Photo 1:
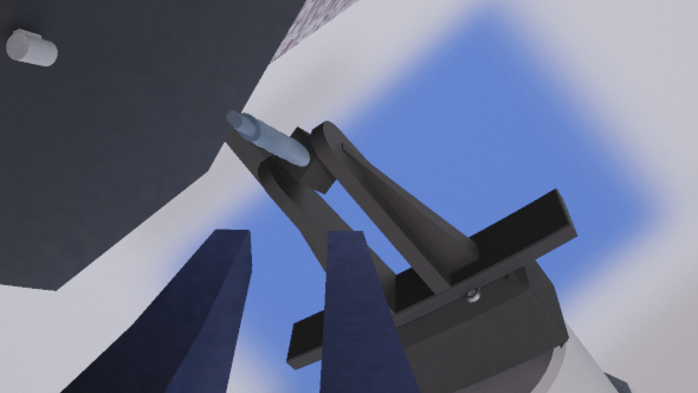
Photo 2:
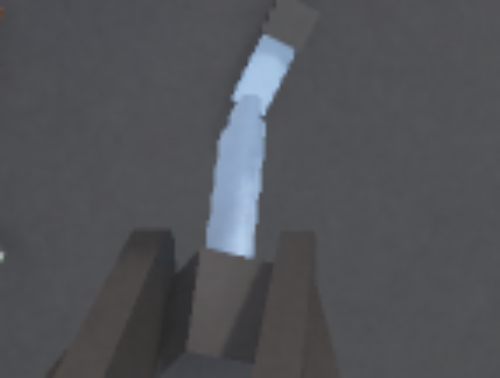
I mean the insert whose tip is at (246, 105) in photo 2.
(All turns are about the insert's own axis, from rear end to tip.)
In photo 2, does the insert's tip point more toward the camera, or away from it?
away
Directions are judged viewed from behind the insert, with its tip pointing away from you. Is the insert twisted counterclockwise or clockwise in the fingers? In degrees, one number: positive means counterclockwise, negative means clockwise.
-27
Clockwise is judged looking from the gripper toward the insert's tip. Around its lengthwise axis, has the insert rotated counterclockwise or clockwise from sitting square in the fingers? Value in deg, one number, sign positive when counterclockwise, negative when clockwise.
-27
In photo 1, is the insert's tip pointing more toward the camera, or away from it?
toward
